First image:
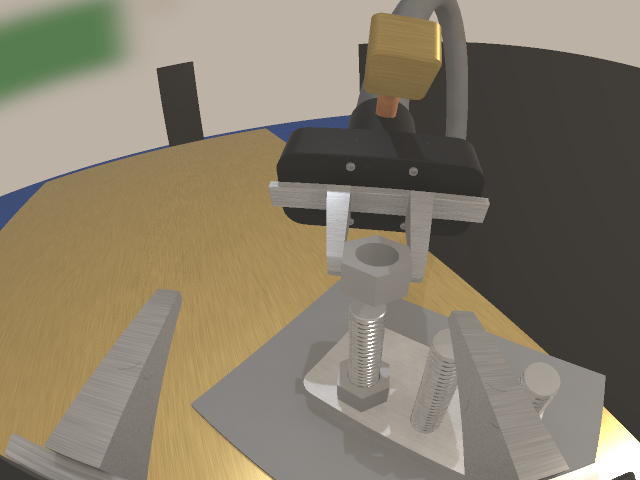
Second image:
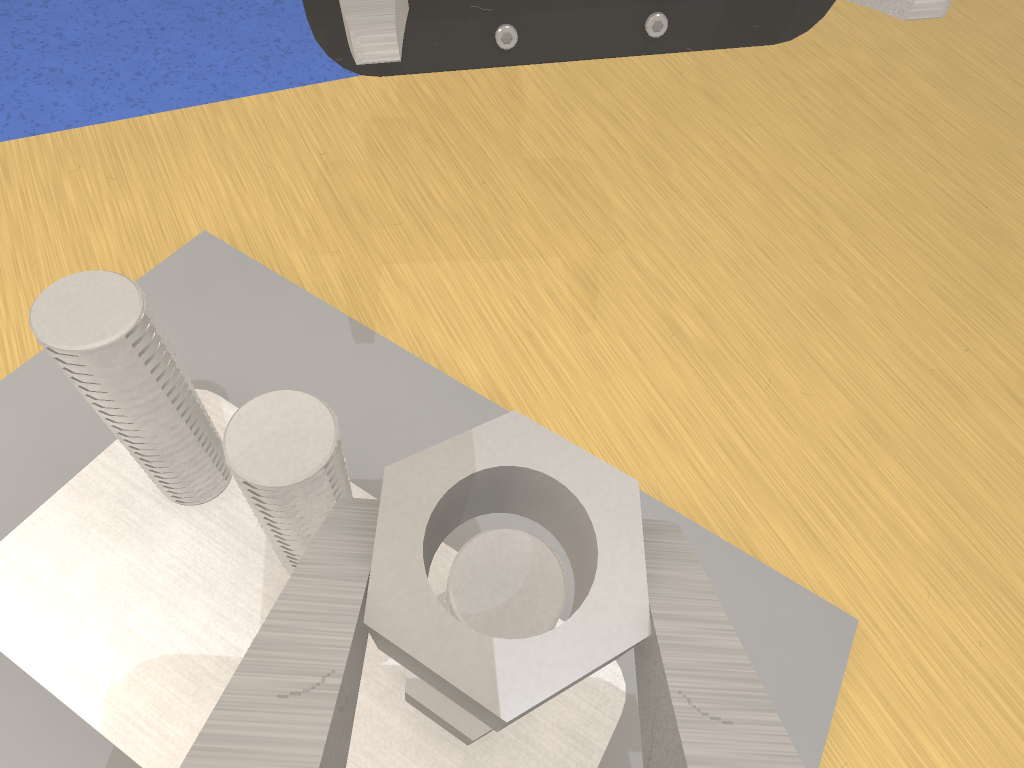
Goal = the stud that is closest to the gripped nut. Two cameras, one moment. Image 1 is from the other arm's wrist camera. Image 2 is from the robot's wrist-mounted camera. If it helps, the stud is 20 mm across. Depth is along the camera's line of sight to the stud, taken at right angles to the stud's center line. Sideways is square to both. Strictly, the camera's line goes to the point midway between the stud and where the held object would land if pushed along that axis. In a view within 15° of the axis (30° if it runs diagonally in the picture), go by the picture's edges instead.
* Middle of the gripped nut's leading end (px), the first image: (374, 283)
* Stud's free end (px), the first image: (368, 306)
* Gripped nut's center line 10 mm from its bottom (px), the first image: (375, 266)
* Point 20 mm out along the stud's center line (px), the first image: (369, 275)
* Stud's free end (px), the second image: (508, 583)
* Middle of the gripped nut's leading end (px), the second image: (501, 583)
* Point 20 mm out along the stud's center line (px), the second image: (526, 542)
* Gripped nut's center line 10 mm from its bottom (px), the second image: (506, 563)
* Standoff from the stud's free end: 12.7 mm
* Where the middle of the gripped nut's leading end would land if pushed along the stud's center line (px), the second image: (492, 605)
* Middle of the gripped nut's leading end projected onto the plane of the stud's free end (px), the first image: (372, 302)
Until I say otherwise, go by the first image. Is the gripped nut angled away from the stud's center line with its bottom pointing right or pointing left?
Left
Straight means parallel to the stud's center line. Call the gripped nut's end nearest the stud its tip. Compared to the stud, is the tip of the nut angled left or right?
Left.
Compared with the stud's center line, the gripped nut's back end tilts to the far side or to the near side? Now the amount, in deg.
Far side, 1 deg
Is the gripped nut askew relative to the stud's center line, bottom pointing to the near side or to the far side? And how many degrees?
Near side, 1 deg
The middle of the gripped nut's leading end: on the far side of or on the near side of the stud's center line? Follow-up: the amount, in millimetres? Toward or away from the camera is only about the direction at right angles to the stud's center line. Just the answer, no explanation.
Far side, 3.7 mm
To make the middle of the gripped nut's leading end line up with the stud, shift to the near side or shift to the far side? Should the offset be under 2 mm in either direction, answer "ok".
Near side
